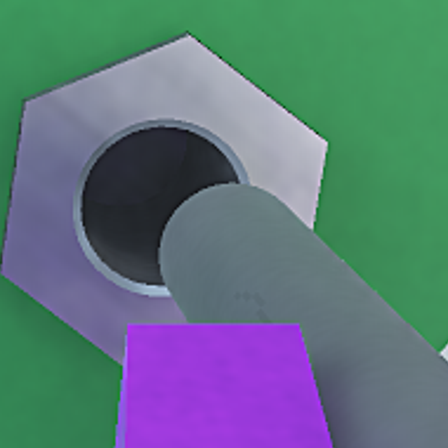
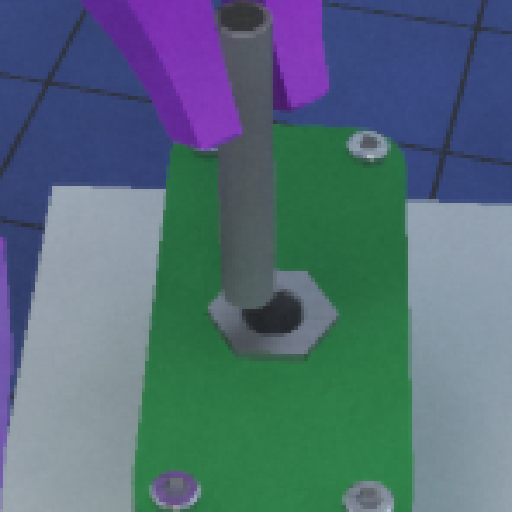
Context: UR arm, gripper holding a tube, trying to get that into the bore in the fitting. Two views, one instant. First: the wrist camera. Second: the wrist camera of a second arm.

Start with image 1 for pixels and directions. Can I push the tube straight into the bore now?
No. Move the tube 2.9 mm left and 1.5 mm up in the image. Then slide it straight in.
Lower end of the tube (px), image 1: (231, 254)
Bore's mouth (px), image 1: (162, 208)
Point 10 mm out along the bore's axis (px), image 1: (185, 244)
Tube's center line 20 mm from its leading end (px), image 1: (315, 357)
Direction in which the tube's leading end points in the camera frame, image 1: [0.00, -0.20, 0.98]
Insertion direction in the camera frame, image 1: [0.03, -0.18, 0.98]
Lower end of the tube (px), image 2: (248, 290)
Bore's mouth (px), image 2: (272, 310)
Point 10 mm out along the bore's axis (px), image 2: (274, 258)
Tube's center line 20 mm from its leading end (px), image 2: (246, 180)
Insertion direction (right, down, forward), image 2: [0.01, 0.74, 0.67]
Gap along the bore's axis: 4.3 mm
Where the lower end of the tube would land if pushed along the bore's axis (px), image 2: (248, 312)
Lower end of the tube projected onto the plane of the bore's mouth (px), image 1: (219, 238)
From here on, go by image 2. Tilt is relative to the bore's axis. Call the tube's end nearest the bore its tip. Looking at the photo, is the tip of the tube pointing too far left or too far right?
It's pointing too far right.
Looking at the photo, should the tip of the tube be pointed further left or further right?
It should be pointed further left.
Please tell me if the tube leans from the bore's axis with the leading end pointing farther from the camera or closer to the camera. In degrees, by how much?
0°
